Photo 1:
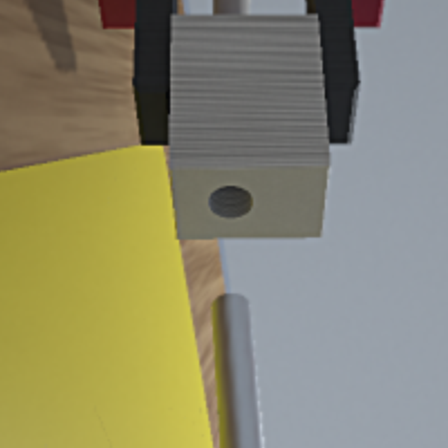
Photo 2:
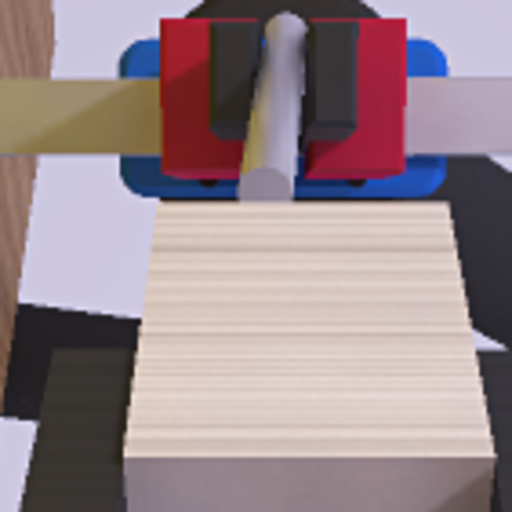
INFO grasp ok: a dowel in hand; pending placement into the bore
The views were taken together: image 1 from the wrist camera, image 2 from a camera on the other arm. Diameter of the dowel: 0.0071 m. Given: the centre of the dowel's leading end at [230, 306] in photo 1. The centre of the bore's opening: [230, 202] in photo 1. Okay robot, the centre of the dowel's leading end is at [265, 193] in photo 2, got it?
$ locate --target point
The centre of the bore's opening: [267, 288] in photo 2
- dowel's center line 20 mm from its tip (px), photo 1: [237, 395]
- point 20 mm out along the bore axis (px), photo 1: [232, 284]
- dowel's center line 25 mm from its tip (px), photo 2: [274, 123]
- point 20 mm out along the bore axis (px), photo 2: [268, 197]
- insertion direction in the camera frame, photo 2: [0.00, 0.59, -0.81]
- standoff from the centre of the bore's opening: 2.79 cm
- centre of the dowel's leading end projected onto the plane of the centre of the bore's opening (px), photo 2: [263, 317]
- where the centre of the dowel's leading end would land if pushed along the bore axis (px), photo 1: [228, 188]
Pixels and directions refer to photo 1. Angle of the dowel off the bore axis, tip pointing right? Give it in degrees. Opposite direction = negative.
-2.5
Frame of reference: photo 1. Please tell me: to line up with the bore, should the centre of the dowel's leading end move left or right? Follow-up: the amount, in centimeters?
0.04 cm right
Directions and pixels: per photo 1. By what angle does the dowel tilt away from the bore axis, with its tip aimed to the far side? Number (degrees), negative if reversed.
6.2
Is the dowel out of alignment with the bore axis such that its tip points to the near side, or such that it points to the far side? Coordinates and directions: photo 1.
far side
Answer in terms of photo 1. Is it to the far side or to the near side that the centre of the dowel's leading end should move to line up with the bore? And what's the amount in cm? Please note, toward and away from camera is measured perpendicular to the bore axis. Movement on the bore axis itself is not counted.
0.38 cm to the far side
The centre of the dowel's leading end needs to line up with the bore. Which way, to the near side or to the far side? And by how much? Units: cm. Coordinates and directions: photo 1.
0.38 cm to the far side
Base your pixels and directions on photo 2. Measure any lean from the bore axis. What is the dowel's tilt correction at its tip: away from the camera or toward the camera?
The tip needs 6.2° away from the camera.
